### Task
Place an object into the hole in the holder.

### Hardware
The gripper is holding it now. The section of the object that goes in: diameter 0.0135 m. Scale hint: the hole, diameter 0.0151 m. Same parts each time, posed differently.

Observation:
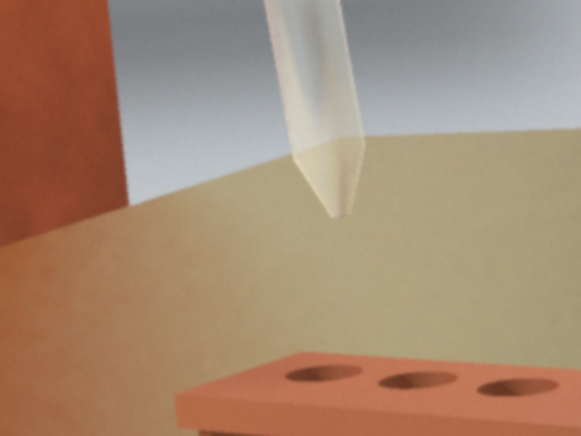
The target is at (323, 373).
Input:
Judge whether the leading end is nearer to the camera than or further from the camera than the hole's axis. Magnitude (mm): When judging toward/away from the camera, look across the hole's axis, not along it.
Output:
1.5 mm nearer
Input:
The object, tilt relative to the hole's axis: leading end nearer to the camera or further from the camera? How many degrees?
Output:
1° nearer
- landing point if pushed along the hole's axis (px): (354, 372)
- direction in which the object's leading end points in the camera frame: [0.16, 0.96, 0.21]

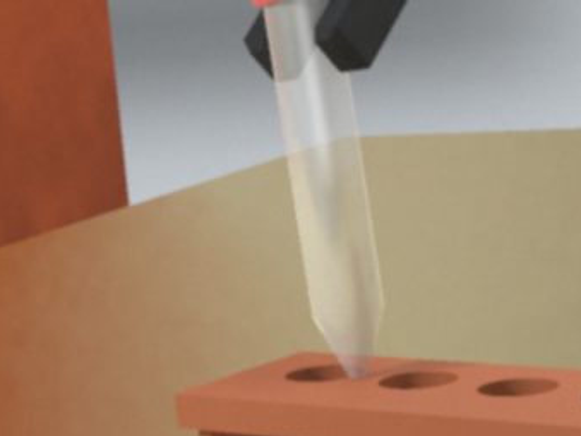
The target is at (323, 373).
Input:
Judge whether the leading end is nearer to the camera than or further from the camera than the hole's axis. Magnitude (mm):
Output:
6.7 mm nearer
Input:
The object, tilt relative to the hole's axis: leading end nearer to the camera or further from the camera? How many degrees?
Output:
4° nearer
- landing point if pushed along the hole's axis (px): (358, 377)
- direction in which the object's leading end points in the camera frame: [0.14, 0.98, 0.16]

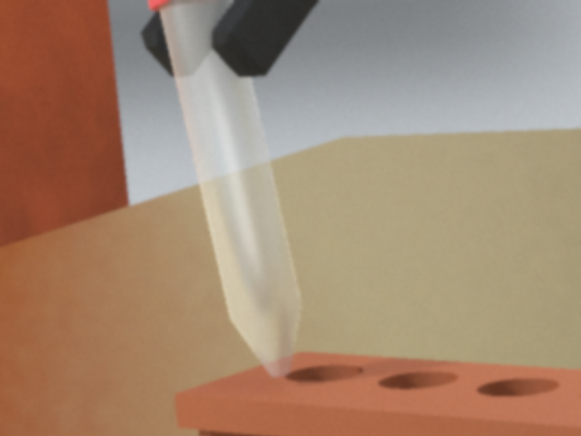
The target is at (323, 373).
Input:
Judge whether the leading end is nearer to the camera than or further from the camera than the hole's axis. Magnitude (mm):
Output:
10.2 mm nearer
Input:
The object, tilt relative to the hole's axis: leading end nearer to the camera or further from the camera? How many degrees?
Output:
9° nearer
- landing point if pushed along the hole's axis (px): (281, 388)
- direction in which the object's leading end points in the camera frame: [0.21, 0.97, 0.08]

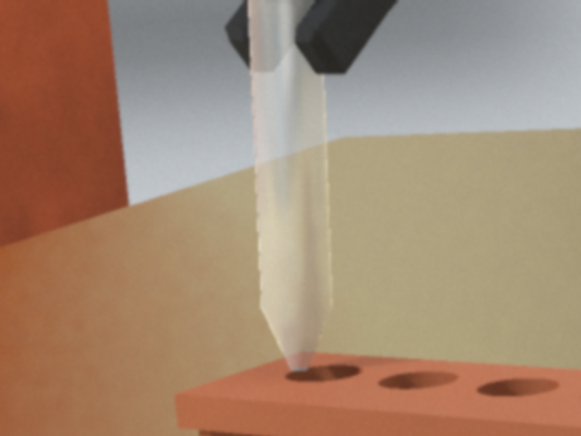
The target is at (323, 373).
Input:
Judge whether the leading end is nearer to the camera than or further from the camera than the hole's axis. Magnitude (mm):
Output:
2.4 mm further
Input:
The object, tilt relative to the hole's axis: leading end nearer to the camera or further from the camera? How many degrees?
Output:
0°
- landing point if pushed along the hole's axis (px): (299, 372)
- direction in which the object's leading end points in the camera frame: [0.02, 0.98, 0.22]

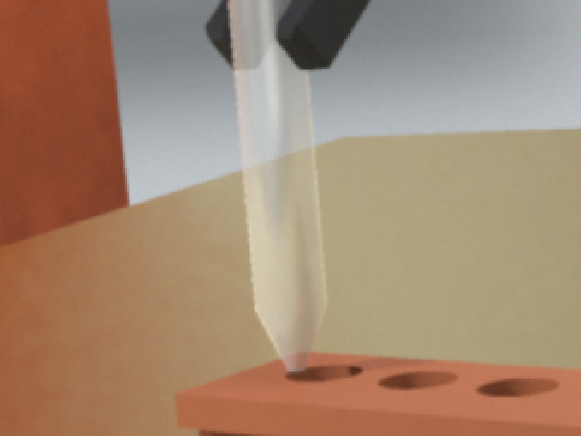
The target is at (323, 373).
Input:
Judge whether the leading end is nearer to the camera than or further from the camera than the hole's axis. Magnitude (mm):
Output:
2.2 mm nearer
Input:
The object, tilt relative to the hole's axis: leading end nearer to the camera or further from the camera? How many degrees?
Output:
3° nearer
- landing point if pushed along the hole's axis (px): (297, 378)
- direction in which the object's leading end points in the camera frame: [0.07, 0.98, 0.18]

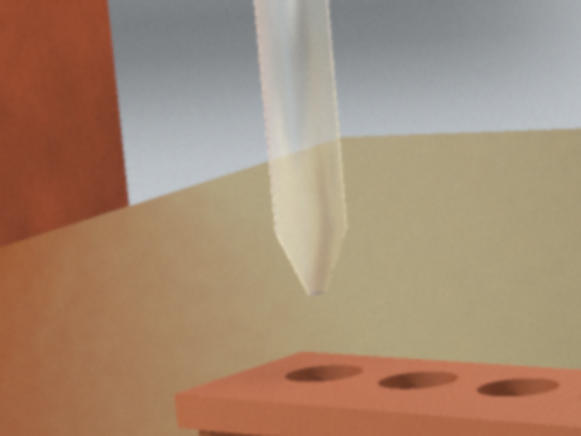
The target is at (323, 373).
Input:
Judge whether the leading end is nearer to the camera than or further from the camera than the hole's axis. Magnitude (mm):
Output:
0.0 mm
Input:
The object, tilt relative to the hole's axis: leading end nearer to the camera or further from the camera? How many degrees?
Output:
0°
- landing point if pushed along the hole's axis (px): (323, 373)
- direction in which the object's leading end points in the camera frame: [0.07, 0.97, 0.23]

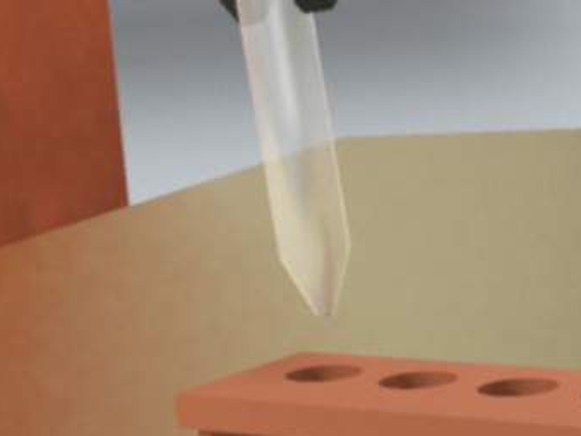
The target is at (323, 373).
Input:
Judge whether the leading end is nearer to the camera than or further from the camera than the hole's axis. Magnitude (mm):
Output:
1.2 mm further
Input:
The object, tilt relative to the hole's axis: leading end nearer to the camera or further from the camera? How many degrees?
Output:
4° nearer
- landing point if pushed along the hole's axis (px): (330, 371)
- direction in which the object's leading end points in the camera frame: [0.15, 0.98, 0.16]

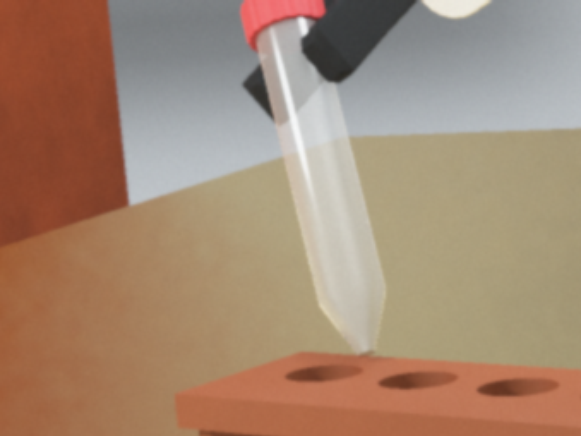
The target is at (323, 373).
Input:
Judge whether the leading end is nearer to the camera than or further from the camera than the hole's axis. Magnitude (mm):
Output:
8.0 mm further
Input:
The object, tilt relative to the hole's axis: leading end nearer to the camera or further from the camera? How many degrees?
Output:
30° nearer
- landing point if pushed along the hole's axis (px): (367, 361)
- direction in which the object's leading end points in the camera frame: [0.24, 0.93, -0.28]
